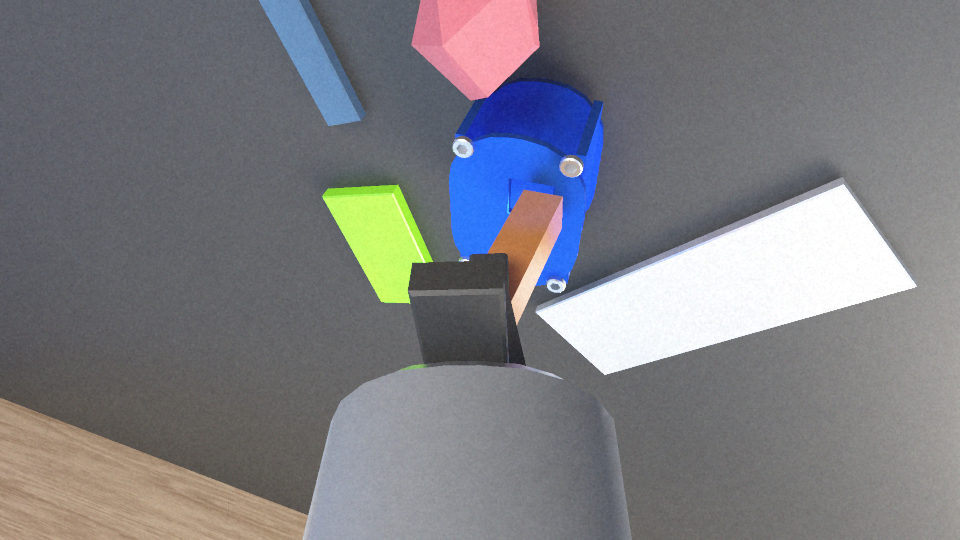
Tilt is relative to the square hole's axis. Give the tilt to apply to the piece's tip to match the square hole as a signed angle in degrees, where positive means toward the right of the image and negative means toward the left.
-5.0°
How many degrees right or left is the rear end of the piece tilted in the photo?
5.0° left.
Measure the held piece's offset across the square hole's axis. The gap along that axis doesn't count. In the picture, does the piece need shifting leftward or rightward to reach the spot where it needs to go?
It needs shifting leftward.
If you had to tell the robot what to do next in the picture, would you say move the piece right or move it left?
I'd say move it left.
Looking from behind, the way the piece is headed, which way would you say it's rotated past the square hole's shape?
Counterclockwise.
